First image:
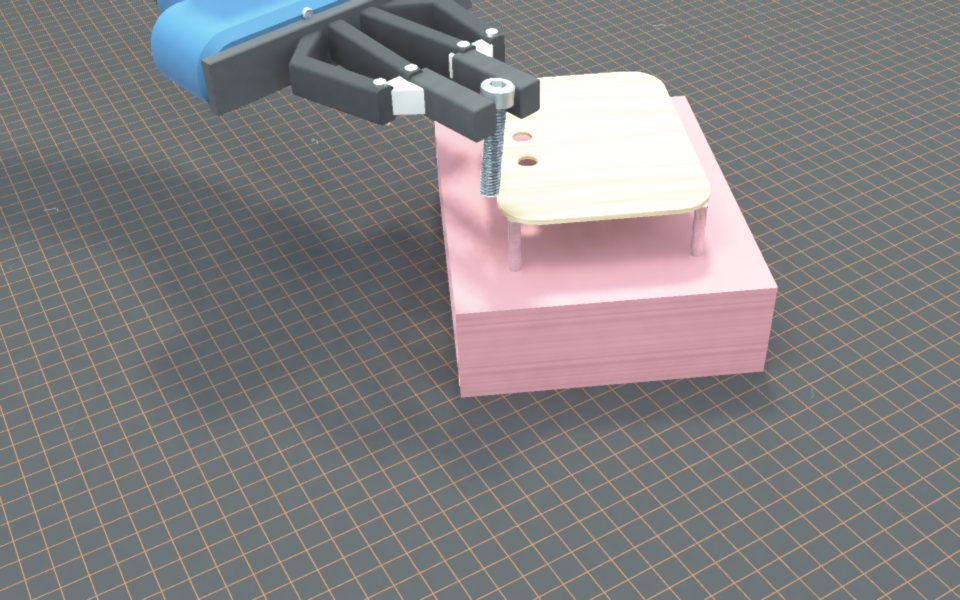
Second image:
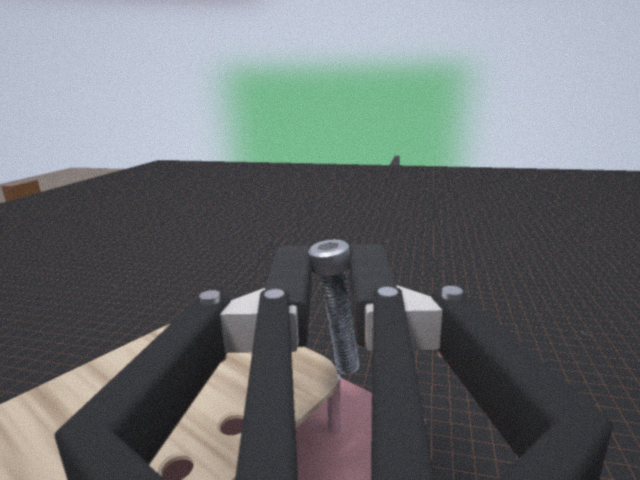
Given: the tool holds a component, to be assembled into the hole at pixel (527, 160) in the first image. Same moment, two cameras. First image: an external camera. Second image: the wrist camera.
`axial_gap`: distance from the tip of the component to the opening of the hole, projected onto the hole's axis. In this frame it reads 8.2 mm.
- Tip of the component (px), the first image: [489, 193]
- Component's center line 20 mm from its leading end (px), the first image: [493, 145]
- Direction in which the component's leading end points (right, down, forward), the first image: [-0.07, 0.83, 0.55]
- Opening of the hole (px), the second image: [233, 423]
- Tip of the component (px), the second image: [348, 367]
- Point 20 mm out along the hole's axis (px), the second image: [227, 369]
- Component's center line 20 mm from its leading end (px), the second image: [339, 316]
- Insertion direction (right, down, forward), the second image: [0.02, 0.94, 0.34]
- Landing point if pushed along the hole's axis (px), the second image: [348, 387]
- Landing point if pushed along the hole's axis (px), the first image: [490, 210]
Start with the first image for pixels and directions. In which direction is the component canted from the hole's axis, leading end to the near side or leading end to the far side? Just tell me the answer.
Near side
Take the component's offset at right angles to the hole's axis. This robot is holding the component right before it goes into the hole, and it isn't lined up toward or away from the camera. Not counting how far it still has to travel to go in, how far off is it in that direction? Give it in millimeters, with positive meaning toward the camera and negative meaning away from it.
+36.3 mm
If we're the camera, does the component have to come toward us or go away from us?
away from us
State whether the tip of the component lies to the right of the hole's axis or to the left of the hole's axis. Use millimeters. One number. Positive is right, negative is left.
-15.4
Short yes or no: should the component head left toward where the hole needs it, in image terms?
No
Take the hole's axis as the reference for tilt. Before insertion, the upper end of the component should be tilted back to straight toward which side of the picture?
Left
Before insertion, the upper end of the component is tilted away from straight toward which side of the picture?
Right
